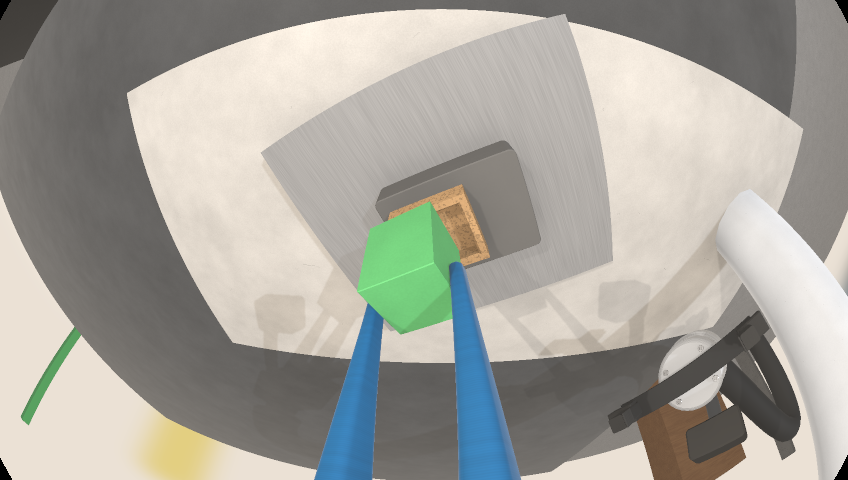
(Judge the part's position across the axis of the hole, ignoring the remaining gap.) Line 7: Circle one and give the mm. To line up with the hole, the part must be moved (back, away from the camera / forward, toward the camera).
Back, away from the camera, 9 mm

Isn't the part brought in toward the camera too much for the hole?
Yes

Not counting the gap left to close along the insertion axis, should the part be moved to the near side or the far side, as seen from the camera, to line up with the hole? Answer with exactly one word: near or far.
far

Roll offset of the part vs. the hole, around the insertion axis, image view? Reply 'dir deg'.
ccw 2.9

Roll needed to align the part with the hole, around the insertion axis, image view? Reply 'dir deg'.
cw 2.9

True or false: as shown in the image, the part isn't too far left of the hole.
False

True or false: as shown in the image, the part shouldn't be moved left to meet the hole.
True

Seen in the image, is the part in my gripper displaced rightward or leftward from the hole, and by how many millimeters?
Leftward, 12 mm

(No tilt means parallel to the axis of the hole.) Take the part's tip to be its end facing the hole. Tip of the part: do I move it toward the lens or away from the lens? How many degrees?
Away from the lens, 3.7°

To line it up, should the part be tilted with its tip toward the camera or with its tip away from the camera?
Tilt it 3.7° with its tip away from the camera.

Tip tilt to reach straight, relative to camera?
3.7° away from the camera.

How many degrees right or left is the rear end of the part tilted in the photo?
2.9° right.

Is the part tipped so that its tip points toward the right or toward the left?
Its tip points toward the left.
